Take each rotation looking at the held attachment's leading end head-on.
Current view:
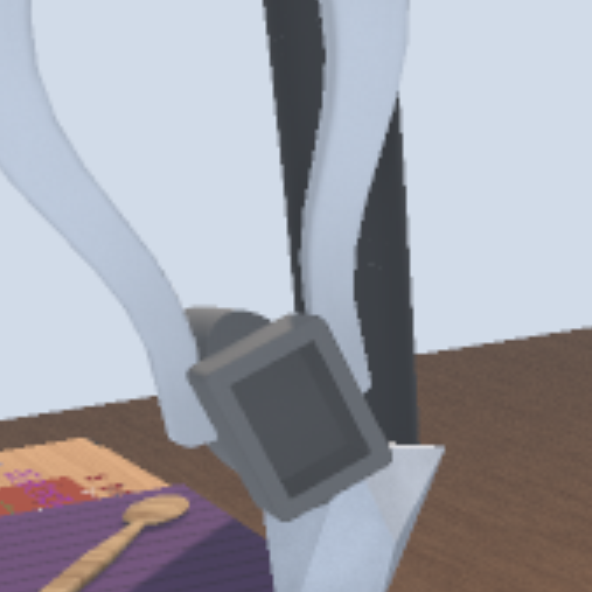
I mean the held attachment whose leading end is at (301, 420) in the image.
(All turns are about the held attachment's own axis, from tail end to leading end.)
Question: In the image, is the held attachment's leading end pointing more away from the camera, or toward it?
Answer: toward
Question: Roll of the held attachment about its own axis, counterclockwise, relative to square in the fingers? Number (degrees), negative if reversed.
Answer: 13.0
